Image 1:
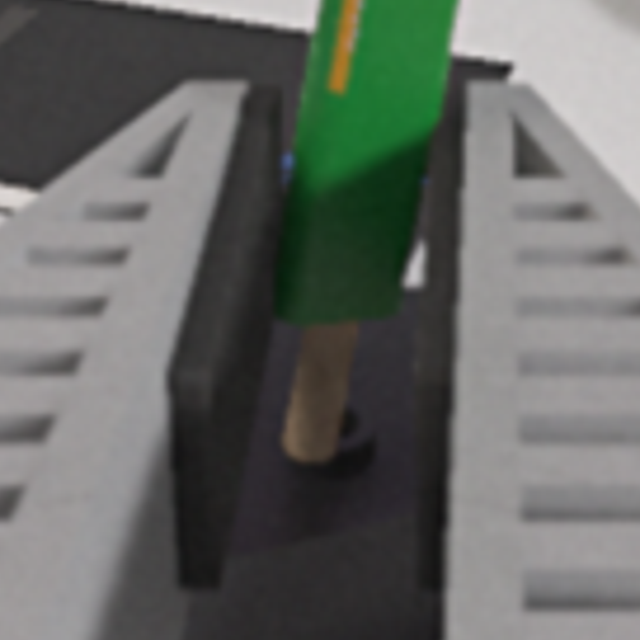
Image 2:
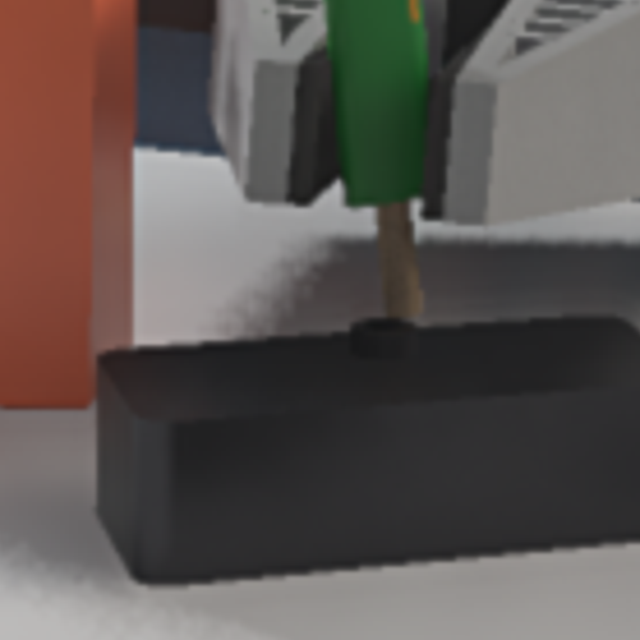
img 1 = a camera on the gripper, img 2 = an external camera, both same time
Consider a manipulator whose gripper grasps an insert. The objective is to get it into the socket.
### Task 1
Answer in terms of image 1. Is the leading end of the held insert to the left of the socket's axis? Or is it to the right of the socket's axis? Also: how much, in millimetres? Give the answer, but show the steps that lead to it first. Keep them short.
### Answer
Tip at (309, 446), socket at (331, 421)
Gap along the axis ≈ 0.3 mm
Pushed straight in, it lands at (309, 450)
Its miss has a component of 20.9 px to the left
Scale that way ≈ 14.1 px/mm
Offset = 20.9 / 14.1 = 1.5 mm
=> Left, 1.5 mm
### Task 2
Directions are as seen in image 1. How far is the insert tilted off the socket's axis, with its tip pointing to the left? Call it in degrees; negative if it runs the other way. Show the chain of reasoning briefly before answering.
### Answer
Tip at (309, 446)
30 mm back along its center line: (379, 60)
If it were straight, that would be at (327, 55)
The difference has a component of 51.9 px to the right
At about 15.29 px/mm, that's 51.9 / 15.29 = 3.4 mm
Its back end leans asin(3.4 / 30) = 7° that way, so its tip points to the left
=> 7
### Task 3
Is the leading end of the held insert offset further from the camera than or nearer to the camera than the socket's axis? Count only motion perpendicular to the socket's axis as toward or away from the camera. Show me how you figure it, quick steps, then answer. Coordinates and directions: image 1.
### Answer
Image 1: tip at (309, 446), socket at (331, 421)
Image 2: tip at (403, 314), socket at (383, 325)
Let g be the gap along the axis, d the offset away from image 1's camera, and s the offset to the right in image 1
s ≈ -1.5 mm
In image 1 it looks -1.7 mm out along the axis: 0.82 g + 0.57 d = -1.7
In image 2 it looks 1.1 mm out along the axis: 0.97 g - 0.24 d + 0.03 s = 1.1
Solving: g = 0.3 mm, d = -3.5 mm
=> Nearer
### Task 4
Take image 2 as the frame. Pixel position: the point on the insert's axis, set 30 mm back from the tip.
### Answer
(373, 12)
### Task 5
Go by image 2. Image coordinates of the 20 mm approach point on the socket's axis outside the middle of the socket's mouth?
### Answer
(386, 122)
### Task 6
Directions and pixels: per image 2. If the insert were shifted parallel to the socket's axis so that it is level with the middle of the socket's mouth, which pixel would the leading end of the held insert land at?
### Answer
(403, 317)
